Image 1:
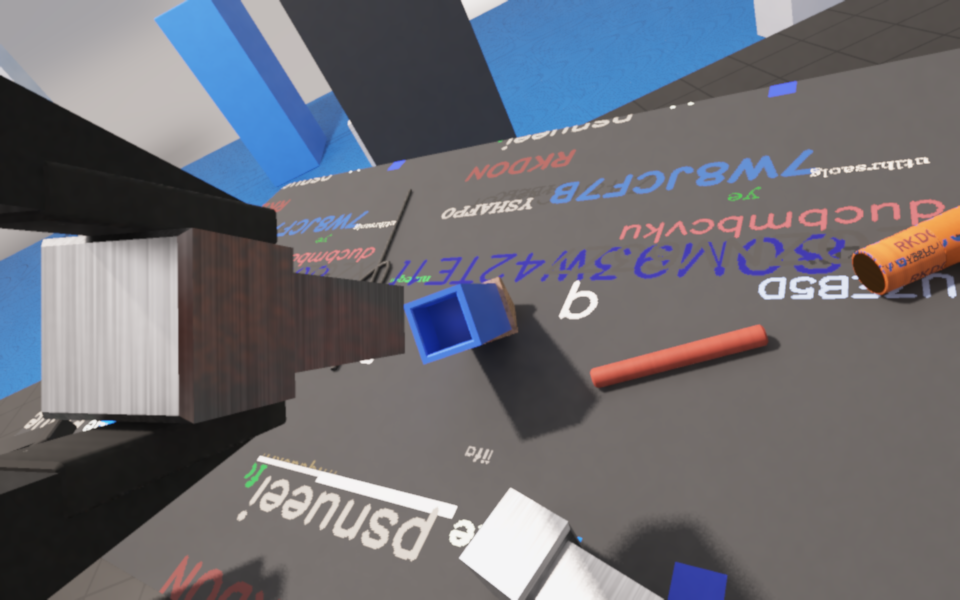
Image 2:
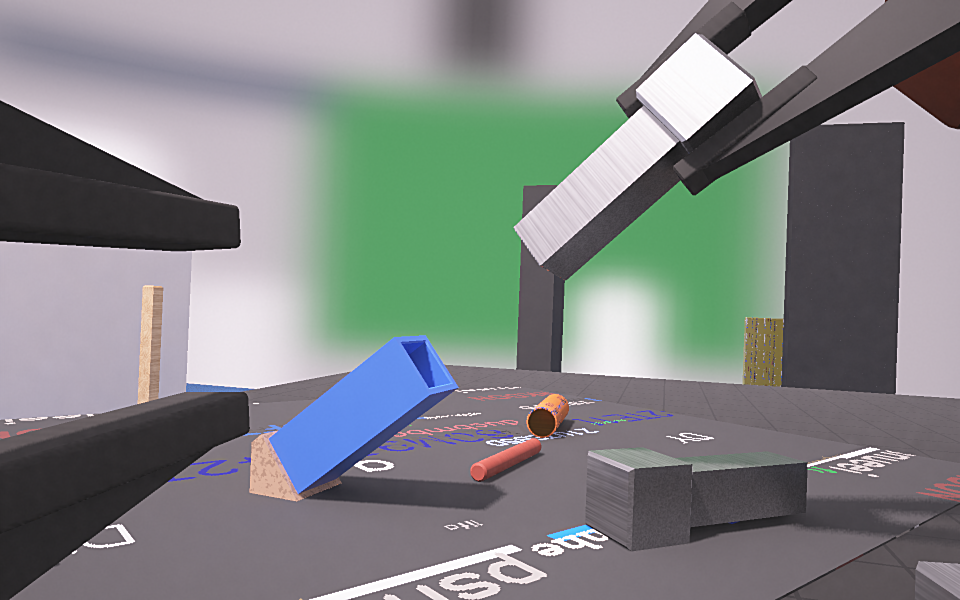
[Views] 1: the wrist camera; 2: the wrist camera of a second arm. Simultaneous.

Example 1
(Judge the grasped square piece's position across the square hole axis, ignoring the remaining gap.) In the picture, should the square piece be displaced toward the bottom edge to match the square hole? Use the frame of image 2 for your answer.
Yes

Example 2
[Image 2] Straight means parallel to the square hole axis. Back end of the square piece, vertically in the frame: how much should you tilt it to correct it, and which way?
3.9°, down

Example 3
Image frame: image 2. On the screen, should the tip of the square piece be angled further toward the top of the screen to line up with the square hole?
Yes

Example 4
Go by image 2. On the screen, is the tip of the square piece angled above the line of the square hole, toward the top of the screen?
No
